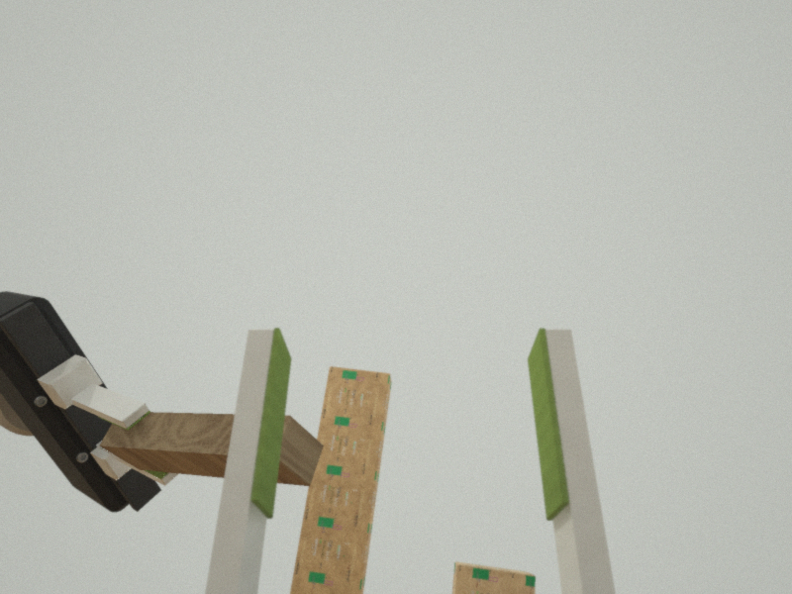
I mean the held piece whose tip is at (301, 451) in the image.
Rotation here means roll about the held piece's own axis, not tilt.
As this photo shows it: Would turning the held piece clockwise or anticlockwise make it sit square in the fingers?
Clockwise
